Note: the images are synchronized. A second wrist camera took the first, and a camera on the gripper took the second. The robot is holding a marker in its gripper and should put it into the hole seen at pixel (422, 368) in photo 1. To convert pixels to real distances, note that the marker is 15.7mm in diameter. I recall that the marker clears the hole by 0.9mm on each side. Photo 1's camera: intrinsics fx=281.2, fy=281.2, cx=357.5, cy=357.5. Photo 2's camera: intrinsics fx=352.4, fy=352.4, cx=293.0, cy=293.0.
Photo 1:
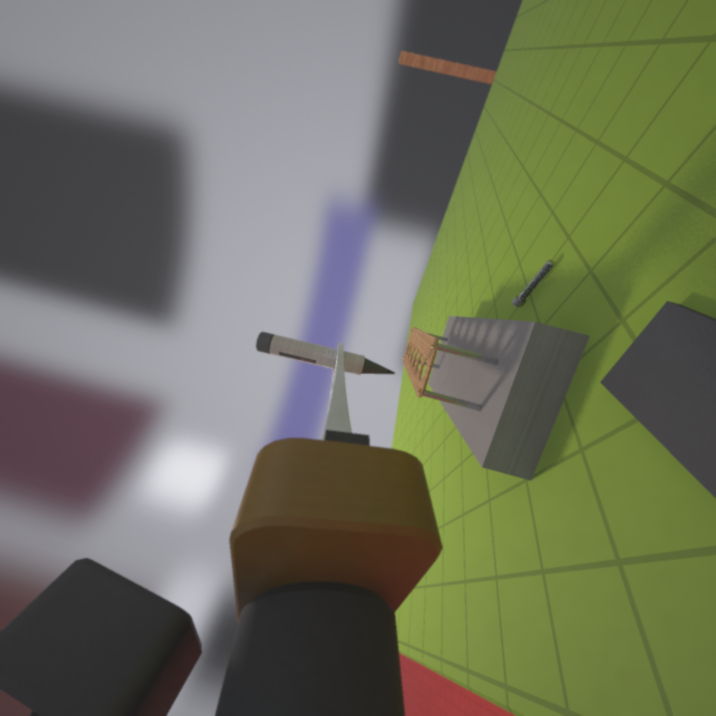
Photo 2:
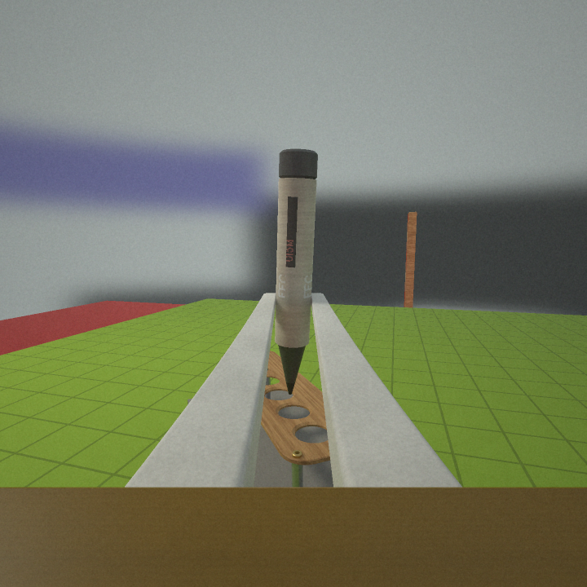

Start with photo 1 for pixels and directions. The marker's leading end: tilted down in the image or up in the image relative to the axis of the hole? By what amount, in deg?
up, 1°

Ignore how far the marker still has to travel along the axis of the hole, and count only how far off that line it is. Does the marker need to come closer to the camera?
Yes.

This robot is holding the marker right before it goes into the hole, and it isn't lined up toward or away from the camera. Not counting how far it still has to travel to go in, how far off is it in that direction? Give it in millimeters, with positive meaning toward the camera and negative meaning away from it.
-6.0 mm

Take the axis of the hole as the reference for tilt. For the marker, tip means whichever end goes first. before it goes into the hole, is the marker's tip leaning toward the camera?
no

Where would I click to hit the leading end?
(394,373)

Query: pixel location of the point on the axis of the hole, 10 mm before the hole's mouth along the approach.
(410,365)

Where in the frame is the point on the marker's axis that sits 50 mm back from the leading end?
(333,358)

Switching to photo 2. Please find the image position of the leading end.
(290,393)

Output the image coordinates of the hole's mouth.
(313,431)

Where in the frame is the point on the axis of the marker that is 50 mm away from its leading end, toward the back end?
(293,291)

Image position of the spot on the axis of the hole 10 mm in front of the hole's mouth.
(313,411)

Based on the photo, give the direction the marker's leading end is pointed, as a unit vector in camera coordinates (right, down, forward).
[-0.03, 0.97, 0.23]

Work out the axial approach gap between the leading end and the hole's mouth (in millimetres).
19.1 mm

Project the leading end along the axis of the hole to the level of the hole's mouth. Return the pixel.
(290,431)

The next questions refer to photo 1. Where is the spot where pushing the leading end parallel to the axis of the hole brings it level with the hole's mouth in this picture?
(418,379)

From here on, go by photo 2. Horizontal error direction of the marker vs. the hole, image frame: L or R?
L

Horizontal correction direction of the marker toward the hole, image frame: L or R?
R

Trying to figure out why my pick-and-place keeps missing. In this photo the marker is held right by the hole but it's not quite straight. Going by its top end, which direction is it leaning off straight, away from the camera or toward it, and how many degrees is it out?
Toward the camera, 6°

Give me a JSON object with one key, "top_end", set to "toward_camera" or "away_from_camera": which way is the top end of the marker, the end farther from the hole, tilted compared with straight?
{"top_end": "toward_camera"}
